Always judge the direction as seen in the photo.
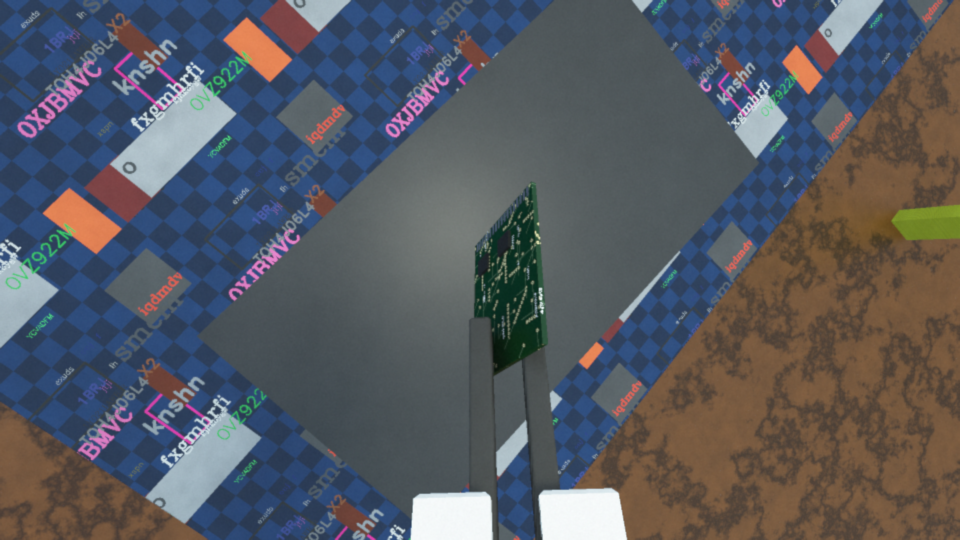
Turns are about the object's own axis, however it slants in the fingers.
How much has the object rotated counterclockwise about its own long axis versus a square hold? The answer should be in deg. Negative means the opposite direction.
-31
